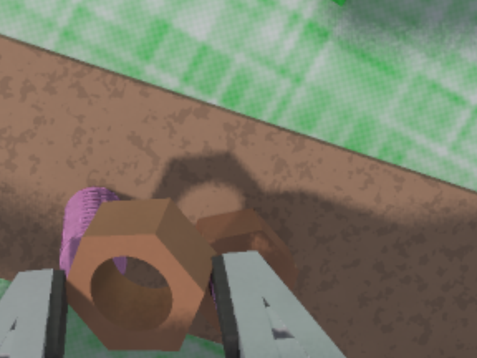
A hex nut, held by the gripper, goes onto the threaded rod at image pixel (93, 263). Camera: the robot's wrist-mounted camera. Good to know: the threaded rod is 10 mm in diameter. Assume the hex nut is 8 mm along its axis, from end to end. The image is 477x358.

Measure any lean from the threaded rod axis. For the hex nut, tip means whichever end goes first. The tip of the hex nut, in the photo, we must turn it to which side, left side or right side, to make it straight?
left
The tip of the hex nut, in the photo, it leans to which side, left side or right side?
right
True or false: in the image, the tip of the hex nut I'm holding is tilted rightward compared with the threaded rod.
True
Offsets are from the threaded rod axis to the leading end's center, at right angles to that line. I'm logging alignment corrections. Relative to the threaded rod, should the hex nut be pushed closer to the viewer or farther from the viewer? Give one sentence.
It should be pushed farther from the viewer.
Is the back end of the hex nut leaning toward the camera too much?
No
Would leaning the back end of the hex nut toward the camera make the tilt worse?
No
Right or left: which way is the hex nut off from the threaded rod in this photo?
It's off to the right.
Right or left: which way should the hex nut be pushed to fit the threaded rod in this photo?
It should be pushed to the left.
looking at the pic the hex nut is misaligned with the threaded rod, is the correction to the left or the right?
to the left
